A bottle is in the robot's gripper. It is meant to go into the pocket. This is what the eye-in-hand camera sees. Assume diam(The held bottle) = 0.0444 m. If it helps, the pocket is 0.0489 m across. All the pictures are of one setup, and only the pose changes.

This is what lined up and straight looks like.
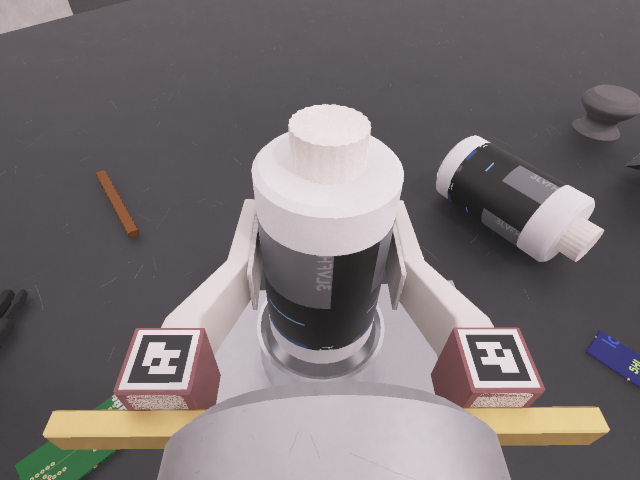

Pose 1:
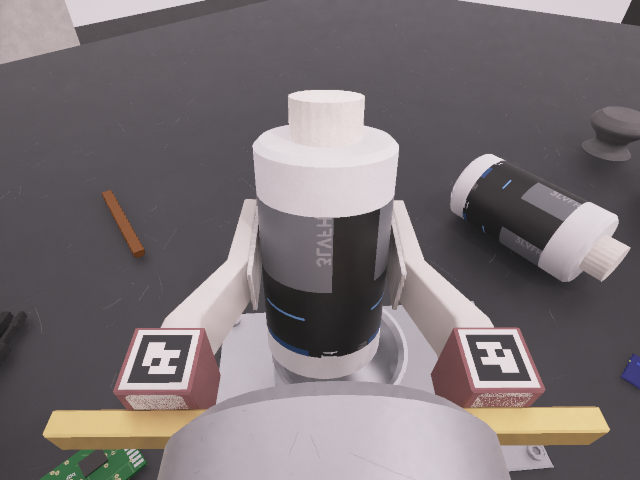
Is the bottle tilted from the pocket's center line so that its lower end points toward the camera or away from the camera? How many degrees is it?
12 degrees toward

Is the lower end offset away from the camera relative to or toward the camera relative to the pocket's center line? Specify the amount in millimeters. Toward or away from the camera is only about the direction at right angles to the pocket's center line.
1.0 mm toward

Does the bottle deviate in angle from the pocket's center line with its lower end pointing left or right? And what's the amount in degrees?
2 degrees right

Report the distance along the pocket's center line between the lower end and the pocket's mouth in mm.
4.4 mm

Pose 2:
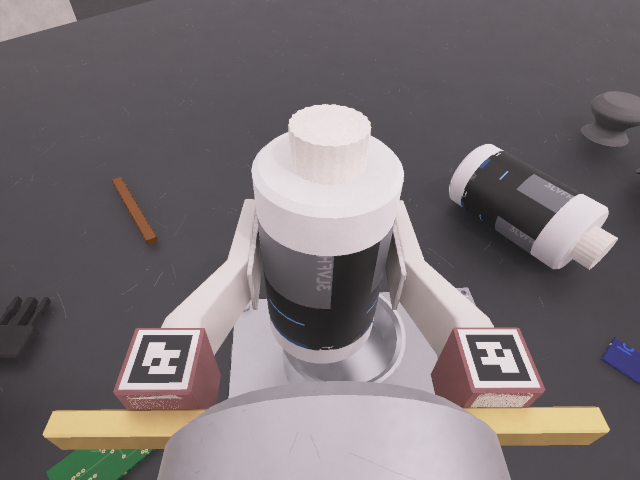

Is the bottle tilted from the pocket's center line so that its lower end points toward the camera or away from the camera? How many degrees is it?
0 degrees

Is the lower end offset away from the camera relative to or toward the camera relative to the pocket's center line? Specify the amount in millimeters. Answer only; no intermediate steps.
0.0 mm

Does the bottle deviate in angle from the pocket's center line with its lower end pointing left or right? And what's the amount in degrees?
0 degrees

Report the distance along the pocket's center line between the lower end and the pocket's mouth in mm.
7.9 mm

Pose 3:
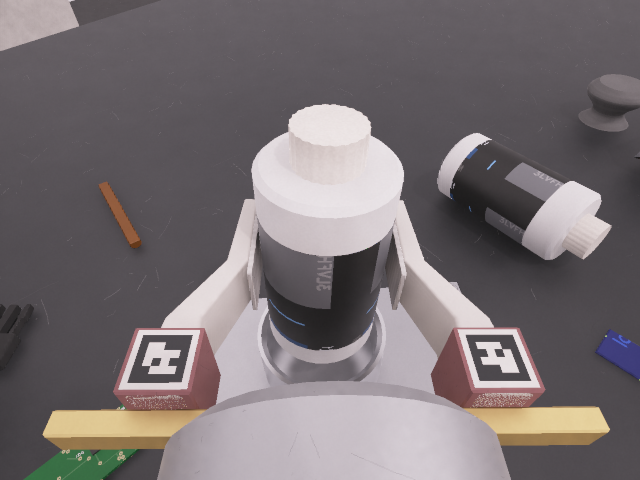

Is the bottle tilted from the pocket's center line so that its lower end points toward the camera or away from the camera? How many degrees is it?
0 degrees

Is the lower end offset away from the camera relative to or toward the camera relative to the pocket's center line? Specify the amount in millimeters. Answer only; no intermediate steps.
3.3 mm away

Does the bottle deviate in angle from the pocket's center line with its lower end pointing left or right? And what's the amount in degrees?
2 degrees left

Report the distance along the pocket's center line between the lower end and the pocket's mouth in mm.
3.8 mm

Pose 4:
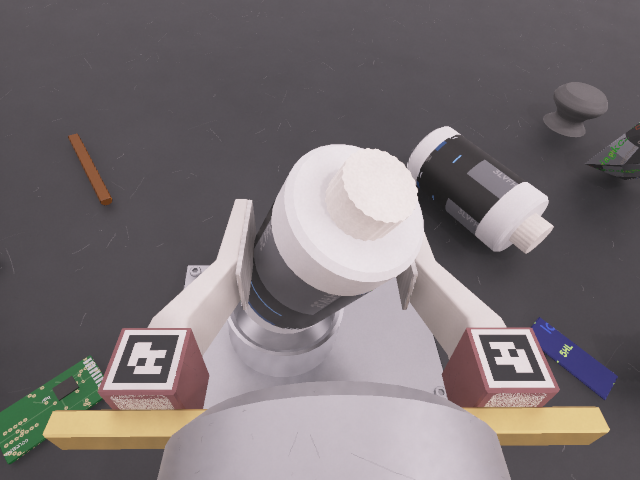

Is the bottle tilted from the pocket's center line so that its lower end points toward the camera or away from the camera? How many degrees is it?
15 degrees away

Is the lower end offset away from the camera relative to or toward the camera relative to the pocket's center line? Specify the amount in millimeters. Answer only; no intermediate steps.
2.5 mm away

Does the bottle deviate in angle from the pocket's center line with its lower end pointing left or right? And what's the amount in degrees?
15 degrees left

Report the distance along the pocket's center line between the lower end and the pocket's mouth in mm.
7.4 mm

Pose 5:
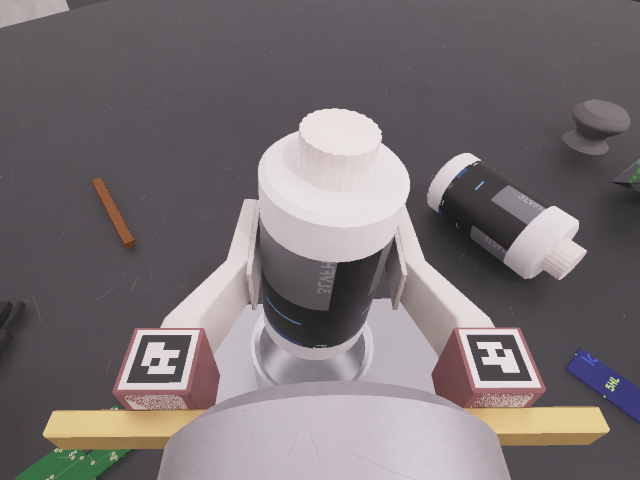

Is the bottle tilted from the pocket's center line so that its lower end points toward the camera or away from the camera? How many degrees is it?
1 degree away

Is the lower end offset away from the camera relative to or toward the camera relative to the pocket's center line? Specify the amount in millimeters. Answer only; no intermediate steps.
5.0 mm away

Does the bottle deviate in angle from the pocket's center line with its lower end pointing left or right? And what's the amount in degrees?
2 degrees left

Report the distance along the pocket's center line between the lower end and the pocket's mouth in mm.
13.8 mm

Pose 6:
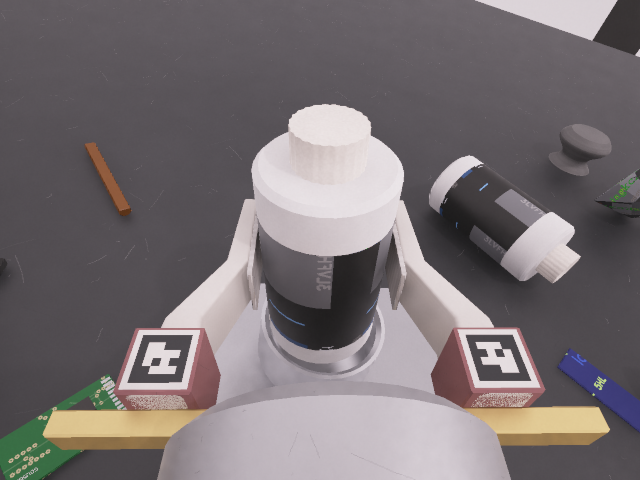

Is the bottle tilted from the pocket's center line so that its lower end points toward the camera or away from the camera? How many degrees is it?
3 degrees away

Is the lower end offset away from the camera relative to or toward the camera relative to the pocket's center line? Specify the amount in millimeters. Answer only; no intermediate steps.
2.8 mm toward

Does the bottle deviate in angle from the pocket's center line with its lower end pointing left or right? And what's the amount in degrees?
8 degrees right

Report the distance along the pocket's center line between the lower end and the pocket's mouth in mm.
3.7 mm

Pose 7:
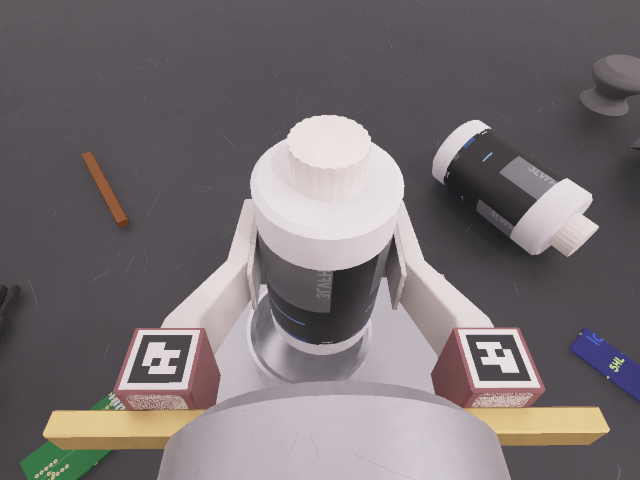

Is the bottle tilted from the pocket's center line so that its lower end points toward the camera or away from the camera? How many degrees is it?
0 degrees

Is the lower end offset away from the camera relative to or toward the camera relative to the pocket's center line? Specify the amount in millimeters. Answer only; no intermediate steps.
6.5 mm away

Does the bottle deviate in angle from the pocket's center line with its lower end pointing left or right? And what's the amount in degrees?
0 degrees

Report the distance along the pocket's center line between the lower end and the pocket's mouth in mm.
4.6 mm
